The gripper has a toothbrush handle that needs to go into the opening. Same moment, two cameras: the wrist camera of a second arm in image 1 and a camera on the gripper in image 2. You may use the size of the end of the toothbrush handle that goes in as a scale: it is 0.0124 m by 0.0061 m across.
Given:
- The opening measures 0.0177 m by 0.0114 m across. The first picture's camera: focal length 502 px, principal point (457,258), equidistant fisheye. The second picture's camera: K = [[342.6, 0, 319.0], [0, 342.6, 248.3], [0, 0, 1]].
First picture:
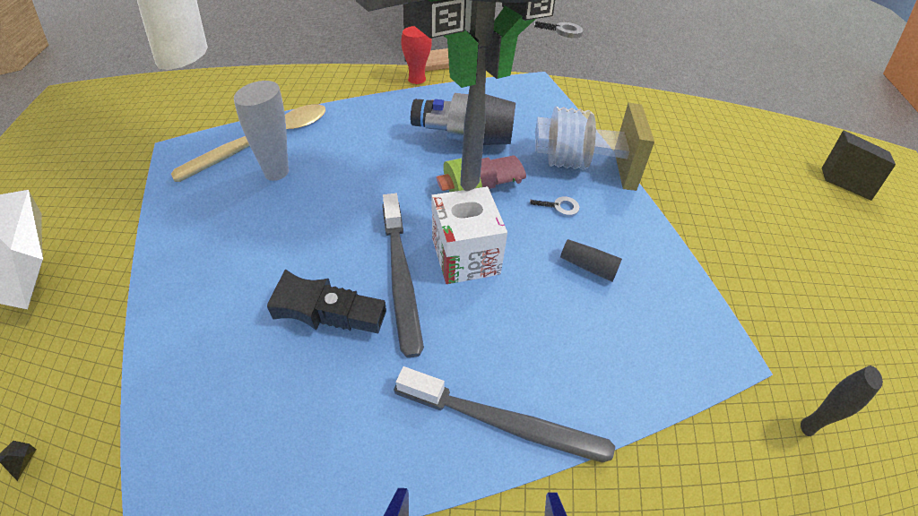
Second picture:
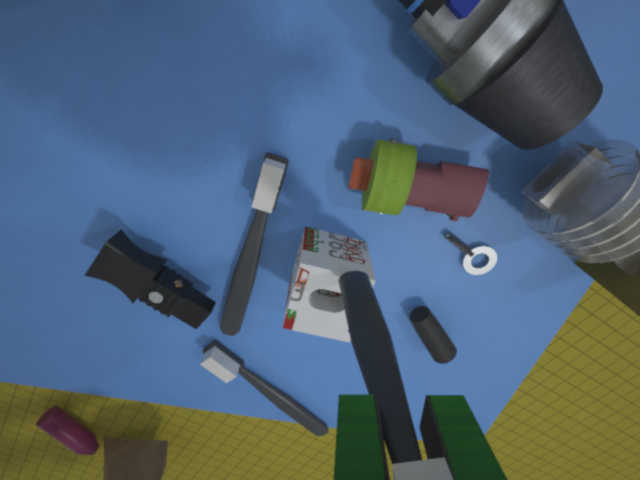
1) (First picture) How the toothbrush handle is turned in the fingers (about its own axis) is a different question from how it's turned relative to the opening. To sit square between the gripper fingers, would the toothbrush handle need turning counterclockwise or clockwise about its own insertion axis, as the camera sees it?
Clockwise

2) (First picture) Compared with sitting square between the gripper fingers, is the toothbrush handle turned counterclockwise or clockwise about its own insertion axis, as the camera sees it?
Counterclockwise

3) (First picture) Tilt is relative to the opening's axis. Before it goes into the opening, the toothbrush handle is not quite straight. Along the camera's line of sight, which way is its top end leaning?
Away from the camera

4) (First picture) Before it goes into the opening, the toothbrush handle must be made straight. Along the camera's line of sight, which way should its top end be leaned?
Toward the camera

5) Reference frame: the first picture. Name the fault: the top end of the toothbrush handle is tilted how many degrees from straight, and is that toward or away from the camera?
6 degrees away from the camera

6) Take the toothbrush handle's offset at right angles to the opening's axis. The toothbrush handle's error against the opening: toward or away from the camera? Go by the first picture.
Away

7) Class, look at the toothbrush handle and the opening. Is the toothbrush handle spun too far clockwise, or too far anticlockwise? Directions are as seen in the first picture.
anticlockwise

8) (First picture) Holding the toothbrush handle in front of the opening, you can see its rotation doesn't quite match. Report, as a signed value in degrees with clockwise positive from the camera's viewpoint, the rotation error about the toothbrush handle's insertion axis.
-22 degrees
